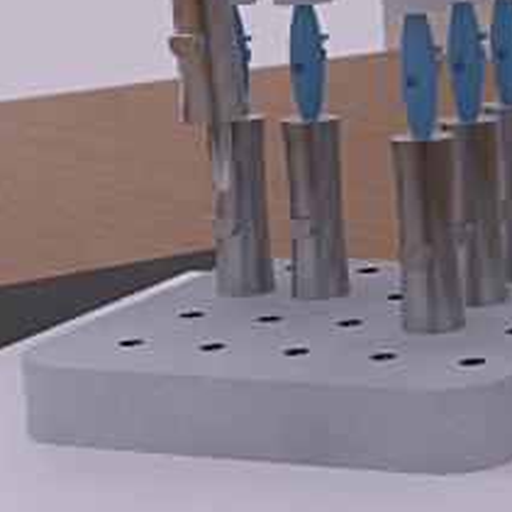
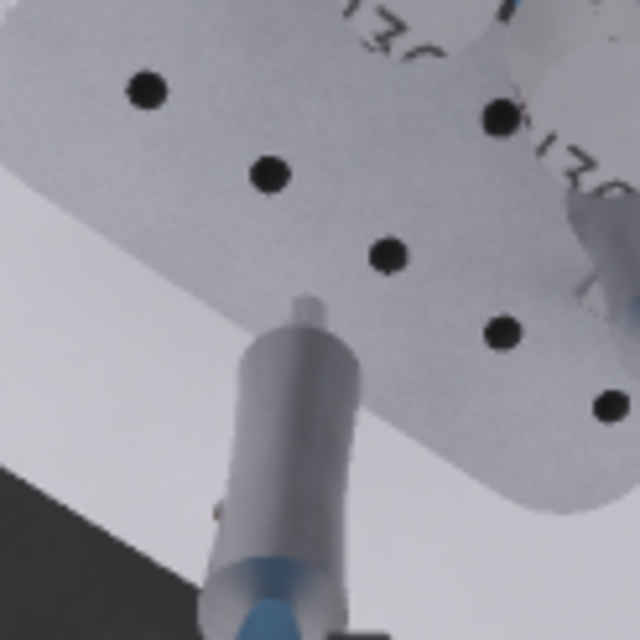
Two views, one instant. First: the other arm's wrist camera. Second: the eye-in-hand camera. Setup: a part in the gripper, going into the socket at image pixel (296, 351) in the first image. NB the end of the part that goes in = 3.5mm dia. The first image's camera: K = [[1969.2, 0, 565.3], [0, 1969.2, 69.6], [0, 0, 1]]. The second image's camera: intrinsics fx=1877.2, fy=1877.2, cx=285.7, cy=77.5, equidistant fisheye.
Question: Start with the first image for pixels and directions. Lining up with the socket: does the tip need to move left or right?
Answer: Right
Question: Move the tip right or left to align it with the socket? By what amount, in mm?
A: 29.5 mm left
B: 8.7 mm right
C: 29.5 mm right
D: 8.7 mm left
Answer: B
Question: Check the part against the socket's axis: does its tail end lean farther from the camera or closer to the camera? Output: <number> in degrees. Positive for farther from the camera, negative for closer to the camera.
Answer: -4
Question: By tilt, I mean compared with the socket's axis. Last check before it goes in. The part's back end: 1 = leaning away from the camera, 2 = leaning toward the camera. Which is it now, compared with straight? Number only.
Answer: 2
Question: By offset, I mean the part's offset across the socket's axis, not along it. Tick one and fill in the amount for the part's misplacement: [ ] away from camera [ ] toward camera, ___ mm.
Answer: Away from camera, 4.8 mm
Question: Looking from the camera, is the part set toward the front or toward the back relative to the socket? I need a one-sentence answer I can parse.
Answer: It is set toward the back.
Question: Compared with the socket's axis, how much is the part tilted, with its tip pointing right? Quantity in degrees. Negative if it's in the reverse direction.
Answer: 3
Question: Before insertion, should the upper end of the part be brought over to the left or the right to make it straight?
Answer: right
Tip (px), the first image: (225, 188)
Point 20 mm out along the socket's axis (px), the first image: (287, 217)
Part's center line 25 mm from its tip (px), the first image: (203, 21)
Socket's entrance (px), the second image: (389, 256)
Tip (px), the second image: (307, 312)
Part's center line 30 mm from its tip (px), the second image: (282, 525)
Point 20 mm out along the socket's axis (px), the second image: (400, 349)
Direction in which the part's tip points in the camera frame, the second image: [0.07, -0.38, 0.92]
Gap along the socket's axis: 24.2 mm
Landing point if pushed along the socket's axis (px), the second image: (304, 201)
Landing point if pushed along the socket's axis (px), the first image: (236, 349)
